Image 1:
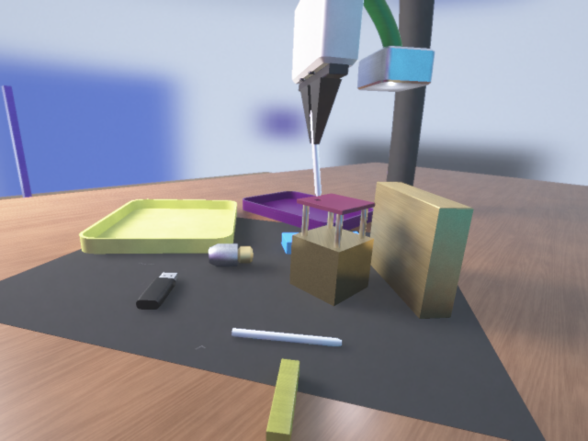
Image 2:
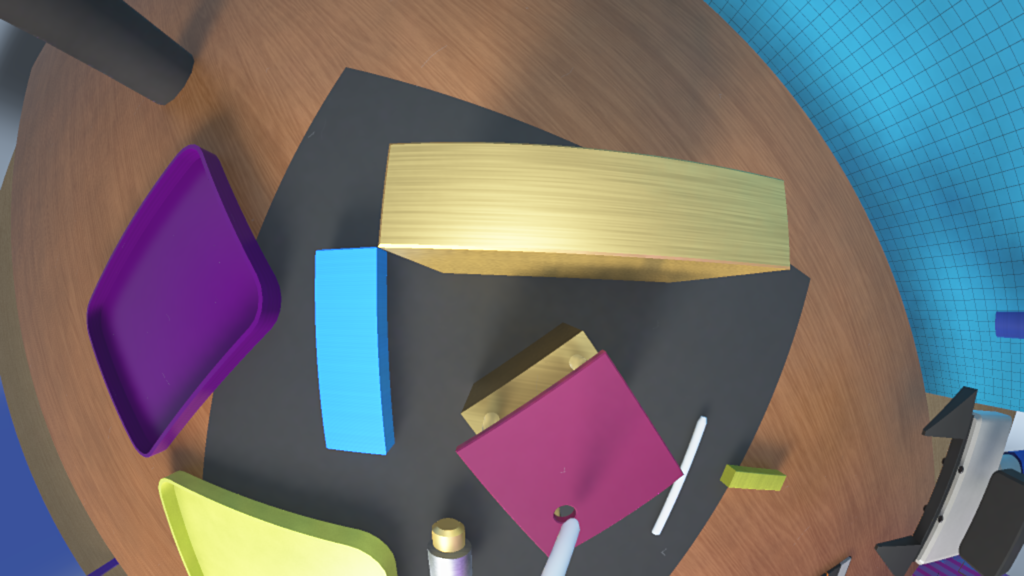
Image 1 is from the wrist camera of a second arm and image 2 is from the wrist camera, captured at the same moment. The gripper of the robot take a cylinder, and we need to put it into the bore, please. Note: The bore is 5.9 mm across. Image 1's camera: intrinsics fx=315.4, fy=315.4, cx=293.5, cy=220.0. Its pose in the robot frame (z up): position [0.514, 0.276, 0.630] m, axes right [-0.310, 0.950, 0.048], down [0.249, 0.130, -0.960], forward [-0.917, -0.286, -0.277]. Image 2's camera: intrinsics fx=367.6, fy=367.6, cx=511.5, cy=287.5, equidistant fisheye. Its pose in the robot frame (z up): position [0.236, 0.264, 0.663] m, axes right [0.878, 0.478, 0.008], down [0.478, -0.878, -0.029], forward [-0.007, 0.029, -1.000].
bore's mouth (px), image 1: (318, 199)
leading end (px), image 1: (318, 196)
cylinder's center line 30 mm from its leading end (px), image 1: (316, 158)
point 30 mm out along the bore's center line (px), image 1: (321, 161)
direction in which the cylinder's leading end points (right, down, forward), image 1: [0.06, 1.00, -0.05]
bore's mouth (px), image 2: (565, 514)
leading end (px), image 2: (572, 522)
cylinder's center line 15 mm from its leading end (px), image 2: (559, 559)
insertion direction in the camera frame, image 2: [-0.01, 0.03, 1.00]
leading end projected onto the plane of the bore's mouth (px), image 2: (570, 515)
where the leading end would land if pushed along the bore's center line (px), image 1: (318, 200)
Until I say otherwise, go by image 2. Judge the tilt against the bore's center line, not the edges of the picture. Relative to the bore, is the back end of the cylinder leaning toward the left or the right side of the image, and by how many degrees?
Toward the left side, 20.0 degrees
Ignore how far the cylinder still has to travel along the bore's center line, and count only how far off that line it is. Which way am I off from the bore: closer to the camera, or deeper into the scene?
Deeper into the scene.
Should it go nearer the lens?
Yes
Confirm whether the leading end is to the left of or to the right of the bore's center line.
right
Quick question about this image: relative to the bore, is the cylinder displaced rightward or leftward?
It's displaced rightward.
